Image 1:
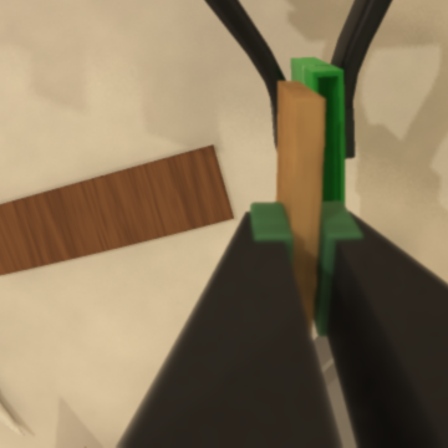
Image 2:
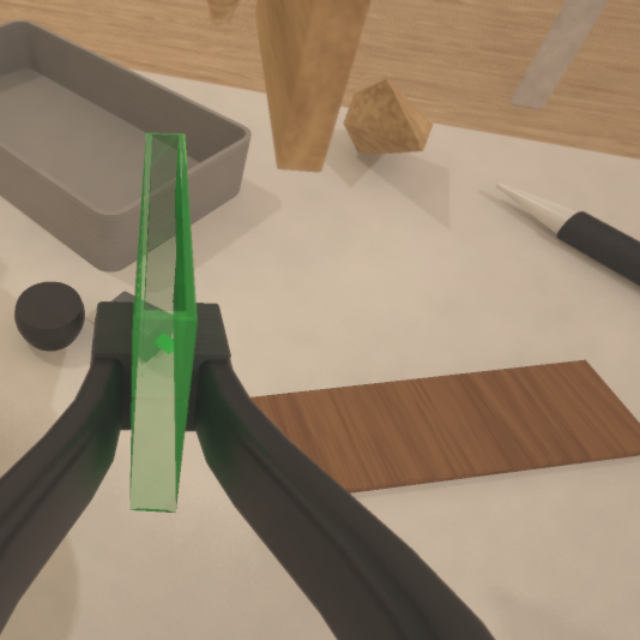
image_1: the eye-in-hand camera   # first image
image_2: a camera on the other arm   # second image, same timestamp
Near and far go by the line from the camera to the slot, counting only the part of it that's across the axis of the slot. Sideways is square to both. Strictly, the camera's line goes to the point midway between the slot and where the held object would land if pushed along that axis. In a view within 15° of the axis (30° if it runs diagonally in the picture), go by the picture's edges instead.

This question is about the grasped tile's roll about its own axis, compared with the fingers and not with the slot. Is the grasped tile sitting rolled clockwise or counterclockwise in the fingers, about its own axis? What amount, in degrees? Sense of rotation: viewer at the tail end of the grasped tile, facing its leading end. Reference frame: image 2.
0.0 deg
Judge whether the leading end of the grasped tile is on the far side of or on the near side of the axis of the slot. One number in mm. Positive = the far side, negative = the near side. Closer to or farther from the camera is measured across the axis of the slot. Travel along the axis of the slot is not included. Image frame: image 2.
-1
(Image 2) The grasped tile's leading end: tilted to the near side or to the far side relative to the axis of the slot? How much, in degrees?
Far side, 2.6 deg
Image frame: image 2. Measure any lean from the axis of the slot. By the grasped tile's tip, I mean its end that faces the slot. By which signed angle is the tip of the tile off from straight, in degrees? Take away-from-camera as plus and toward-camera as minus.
+2.6°
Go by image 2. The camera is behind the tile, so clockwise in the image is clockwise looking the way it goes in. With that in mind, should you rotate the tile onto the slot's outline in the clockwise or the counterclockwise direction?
Rotate it in the counterclockwise direction.
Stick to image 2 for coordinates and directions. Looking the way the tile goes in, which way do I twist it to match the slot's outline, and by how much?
Counterclockwise, 4.1°
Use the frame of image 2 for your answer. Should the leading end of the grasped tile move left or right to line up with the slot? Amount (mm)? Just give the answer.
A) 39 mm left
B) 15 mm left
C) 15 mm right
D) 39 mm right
B
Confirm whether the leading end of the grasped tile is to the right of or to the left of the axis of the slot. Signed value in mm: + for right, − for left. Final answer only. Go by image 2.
15
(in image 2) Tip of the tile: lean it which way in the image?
Right
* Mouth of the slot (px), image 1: (330, 186)
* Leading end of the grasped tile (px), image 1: (285, 210)
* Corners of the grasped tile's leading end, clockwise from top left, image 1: (278, 80), (299, 81), (289, 321), (271, 321)
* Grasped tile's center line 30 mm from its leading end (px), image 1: (298, 264)
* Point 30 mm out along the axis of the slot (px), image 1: (356, 229)
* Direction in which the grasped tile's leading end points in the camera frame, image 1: [0.03, -0.20, 0.98]
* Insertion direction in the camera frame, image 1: [0.00, -0.25, 0.97]
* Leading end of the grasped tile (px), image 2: (279, 72)
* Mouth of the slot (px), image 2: (165, 202)
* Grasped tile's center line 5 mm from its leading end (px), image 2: (286, 35)
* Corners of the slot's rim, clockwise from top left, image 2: (152, 134), (178, 135), (186, 311), (143, 310)
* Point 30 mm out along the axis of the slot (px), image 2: (175, 9)
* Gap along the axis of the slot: 23 mm
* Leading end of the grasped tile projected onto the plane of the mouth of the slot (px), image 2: (255, 212)
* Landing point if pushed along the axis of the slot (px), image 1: (276, 180)
